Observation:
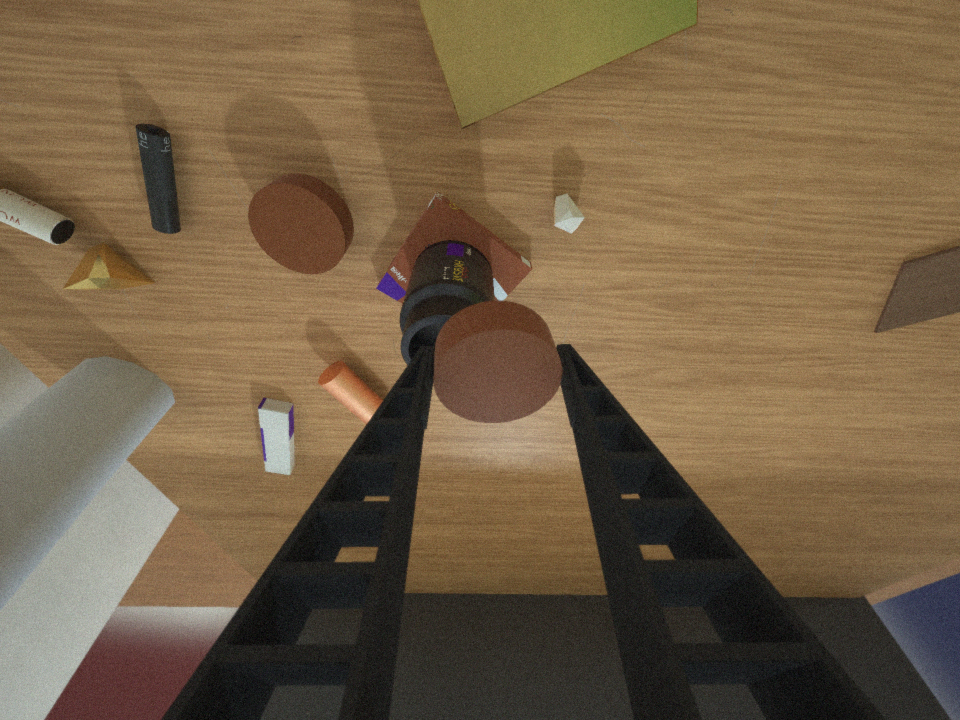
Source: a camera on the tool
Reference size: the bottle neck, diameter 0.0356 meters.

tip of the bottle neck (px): [445, 352]
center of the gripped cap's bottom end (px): [493, 350]
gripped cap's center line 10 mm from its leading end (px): [496, 369]
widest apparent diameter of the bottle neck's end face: 86 px
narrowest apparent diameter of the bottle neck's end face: 65 px
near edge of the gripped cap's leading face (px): [498, 300]
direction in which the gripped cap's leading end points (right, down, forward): [-0.06, -0.65, 0.75]
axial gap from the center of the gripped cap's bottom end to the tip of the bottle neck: 11 mm
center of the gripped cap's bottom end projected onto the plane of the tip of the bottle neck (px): [492, 331]
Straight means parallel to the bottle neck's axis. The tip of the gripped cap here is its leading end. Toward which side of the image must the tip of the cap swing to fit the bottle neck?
Right
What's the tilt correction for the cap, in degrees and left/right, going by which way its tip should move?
3° right
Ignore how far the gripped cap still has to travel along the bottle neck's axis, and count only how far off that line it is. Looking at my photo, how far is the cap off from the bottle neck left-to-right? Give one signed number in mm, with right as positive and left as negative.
+18 mm
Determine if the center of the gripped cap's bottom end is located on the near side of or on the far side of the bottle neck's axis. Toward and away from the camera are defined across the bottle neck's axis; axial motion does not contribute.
near side
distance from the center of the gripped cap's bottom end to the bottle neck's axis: 22 mm
